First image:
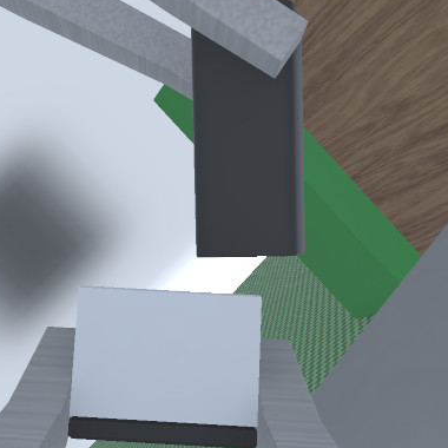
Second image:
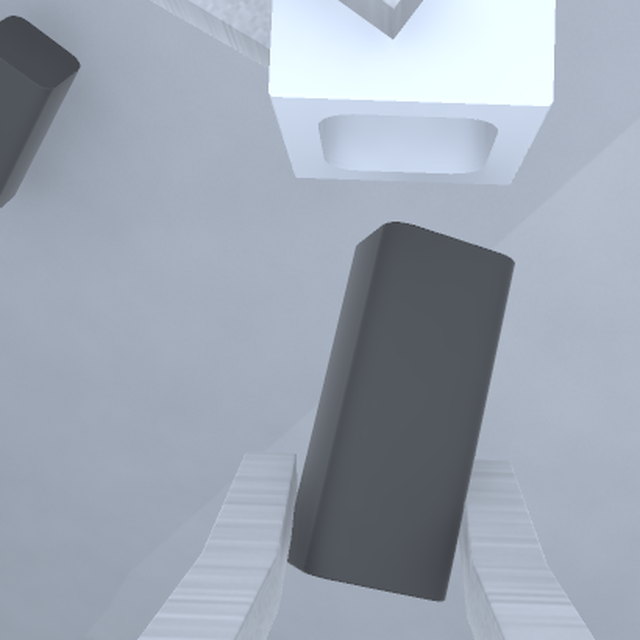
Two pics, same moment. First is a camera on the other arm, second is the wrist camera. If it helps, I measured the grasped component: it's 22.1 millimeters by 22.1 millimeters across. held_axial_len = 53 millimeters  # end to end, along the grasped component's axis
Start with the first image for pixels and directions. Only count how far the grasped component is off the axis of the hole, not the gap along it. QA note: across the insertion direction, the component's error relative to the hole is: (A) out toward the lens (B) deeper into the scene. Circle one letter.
B
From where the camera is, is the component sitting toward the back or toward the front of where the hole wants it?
back
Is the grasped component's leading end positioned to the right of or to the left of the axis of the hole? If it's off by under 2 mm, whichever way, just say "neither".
Right
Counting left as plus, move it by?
17.8 mm
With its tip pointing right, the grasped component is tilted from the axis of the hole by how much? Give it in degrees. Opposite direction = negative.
4
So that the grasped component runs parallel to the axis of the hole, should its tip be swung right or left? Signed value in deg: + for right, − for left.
-4
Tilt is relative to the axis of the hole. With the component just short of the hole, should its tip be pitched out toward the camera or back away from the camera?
Out toward the camera
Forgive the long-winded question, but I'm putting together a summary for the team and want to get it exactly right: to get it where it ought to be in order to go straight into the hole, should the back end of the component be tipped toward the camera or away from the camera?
Away
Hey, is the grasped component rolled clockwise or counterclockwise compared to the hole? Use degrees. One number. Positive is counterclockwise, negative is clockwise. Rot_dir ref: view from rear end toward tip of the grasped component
-17
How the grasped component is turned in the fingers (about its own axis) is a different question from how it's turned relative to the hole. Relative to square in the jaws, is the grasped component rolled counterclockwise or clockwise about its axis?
Clockwise
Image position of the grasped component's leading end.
(252, 255)
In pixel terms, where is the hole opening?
(169, 299)
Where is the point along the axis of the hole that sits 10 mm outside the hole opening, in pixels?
(172, 253)
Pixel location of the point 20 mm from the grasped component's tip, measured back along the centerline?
(250, 166)
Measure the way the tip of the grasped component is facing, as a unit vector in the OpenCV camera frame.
[0.03, 1.00, 0.04]
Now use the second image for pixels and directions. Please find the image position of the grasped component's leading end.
(432, 254)
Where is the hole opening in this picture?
(406, 146)
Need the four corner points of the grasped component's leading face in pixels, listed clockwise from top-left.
(350, 248), (391, 216), (524, 260), (467, 285)
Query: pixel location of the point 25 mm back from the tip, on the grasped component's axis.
(399, 404)
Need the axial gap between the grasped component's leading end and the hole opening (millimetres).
11.5
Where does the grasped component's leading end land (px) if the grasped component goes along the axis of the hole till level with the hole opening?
(435, 184)
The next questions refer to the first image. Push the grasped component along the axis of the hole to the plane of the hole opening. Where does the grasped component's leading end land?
(250, 306)
